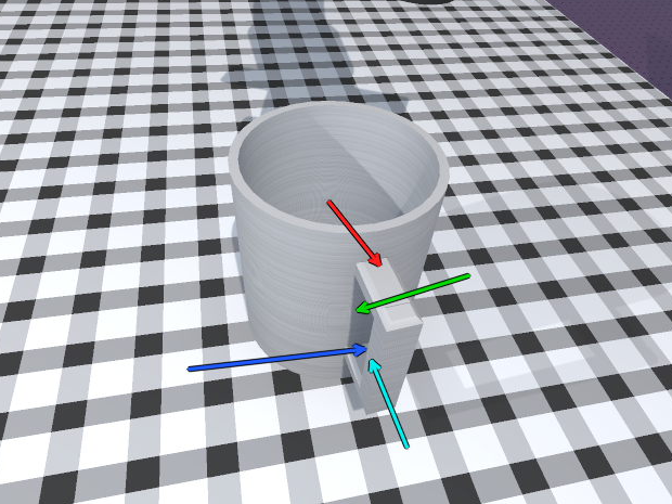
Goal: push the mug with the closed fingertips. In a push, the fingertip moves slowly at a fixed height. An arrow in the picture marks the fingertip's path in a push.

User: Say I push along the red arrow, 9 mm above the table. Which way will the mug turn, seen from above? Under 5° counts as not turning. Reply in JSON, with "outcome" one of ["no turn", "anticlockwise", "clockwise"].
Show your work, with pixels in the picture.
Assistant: The push goes from (329, 202) to (379, 264).
In the picture, it goes mostly down.
The center of mass is at (336, 265). Projected to the push's height, it's at (332, 307).
The push's line passes right of the center of mass.
Pushing down, right of the center of mass, turns it clockwise.
Answer: {"outcome": "clockwise"}
